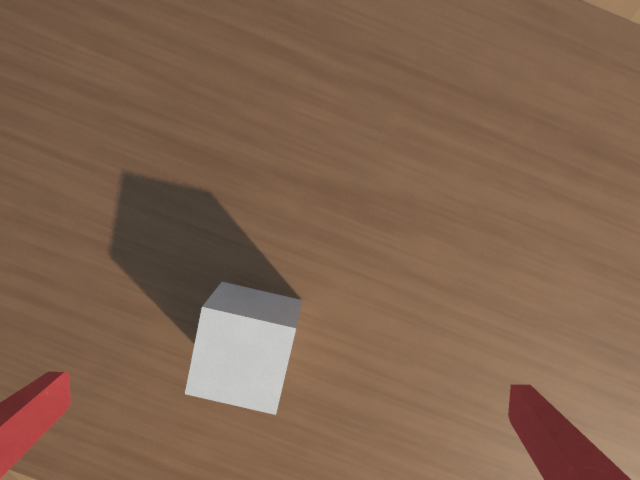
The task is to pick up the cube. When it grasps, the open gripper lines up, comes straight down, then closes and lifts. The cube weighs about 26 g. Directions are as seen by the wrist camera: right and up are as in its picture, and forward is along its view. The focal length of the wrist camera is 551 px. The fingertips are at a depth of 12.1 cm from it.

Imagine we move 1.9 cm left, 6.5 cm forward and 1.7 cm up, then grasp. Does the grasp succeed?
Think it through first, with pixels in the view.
Open fingertips: [101, 287] and [387, 293]
Their height above the table: 1.7 cm
Way in: clear.
The fingers overlap it by 1.3 cm from their tips.
They only catch its edge, so the first finger pushes it aside.
Answer: No
